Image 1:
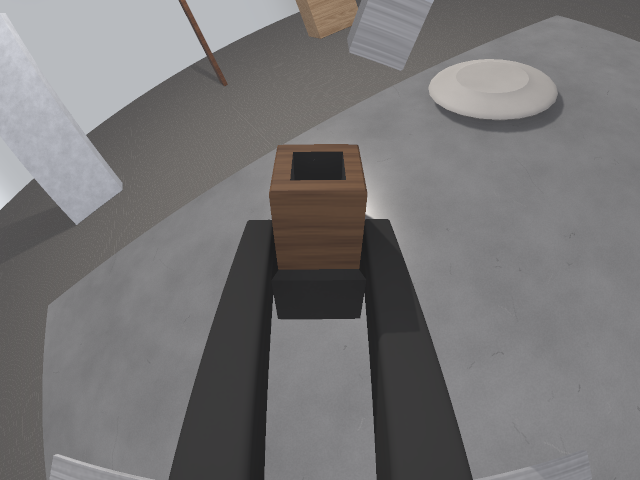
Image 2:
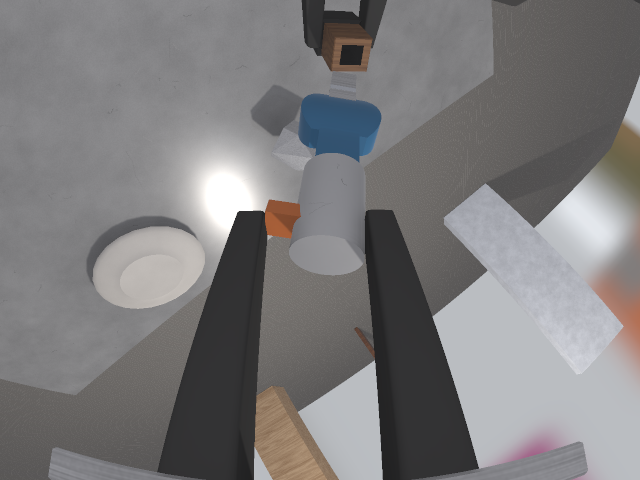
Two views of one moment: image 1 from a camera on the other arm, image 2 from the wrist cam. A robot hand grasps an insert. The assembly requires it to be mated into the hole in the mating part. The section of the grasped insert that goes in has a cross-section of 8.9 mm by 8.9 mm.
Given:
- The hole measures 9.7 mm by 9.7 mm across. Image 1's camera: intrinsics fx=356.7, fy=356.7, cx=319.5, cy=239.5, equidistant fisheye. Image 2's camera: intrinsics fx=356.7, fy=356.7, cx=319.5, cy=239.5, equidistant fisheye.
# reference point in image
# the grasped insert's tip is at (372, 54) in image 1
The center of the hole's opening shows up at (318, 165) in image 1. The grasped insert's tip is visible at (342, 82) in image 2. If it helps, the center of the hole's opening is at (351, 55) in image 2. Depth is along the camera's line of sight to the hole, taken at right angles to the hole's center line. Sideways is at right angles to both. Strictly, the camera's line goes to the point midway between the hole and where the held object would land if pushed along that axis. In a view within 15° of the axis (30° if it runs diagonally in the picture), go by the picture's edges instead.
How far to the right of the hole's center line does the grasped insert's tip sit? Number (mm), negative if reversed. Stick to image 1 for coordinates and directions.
9
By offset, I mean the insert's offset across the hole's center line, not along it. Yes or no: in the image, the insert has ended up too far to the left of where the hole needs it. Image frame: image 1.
No
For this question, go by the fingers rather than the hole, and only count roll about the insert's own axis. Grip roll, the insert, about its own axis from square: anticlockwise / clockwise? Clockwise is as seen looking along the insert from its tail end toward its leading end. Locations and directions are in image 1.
Clockwise
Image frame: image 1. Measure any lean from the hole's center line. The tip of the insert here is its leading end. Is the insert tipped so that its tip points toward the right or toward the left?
Its tip points toward the left.
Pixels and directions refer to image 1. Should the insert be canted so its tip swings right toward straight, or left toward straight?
Right
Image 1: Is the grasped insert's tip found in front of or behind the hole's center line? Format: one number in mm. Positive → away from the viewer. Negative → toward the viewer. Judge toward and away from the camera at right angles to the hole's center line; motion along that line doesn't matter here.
4
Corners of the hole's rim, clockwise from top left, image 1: (293, 152), (342, 151), (346, 180), (290, 180)
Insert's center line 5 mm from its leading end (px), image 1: (383, 28)
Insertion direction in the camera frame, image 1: [0.00, 0.71, 0.70]
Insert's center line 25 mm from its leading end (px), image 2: (339, 115)
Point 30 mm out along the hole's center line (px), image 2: (374, 88)
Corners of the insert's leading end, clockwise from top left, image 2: (333, 70), (355, 74), (351, 93), (330, 89)
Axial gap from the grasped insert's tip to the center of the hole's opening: 20 mm
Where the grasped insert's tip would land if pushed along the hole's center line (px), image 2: (330, 61)
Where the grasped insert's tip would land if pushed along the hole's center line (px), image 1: (365, 156)
